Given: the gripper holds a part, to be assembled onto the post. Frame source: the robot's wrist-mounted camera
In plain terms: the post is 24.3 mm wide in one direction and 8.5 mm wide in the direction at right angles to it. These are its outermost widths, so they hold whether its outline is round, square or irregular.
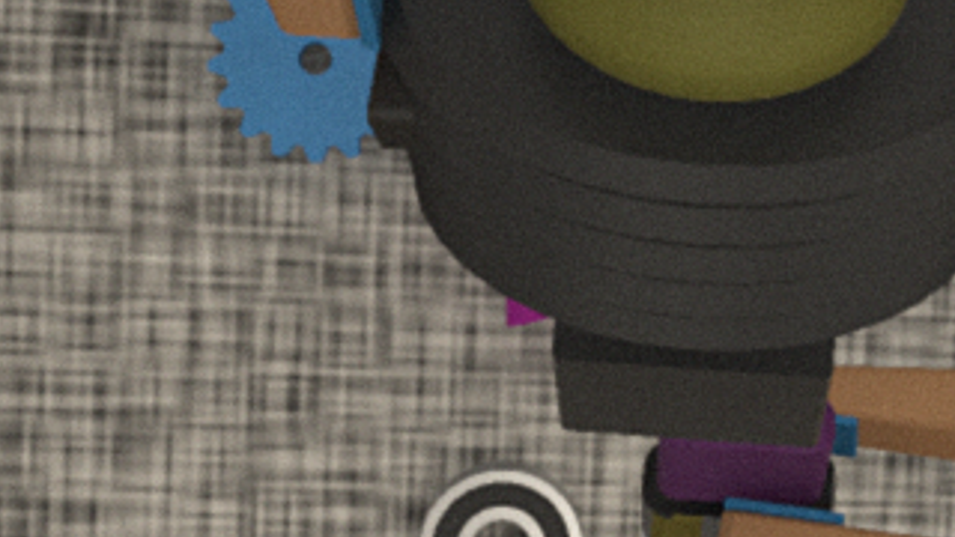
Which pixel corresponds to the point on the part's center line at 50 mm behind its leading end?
(704, 181)
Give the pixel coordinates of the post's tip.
(748, 415)
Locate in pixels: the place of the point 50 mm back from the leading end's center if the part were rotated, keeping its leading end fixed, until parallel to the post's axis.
(706, 174)
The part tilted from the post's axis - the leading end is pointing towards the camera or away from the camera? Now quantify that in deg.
away, 1°
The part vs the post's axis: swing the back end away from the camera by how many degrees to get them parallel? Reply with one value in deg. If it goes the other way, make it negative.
+1
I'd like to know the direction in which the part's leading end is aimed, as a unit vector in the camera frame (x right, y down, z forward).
[-0.08, 0.46, 0.88]
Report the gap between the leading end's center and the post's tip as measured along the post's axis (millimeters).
21.3 mm
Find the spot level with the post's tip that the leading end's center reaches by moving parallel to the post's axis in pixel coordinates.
(689, 446)
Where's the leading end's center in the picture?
(693, 380)
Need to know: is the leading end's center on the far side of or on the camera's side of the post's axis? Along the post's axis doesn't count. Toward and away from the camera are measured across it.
camera's side
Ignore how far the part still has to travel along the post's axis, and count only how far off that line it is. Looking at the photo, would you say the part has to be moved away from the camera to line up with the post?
Yes
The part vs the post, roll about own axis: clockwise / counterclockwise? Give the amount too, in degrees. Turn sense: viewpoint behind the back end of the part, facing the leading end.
clockwise, 1°
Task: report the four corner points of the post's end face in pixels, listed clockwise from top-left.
(674, 395), (822, 403), (821, 434), (672, 426)
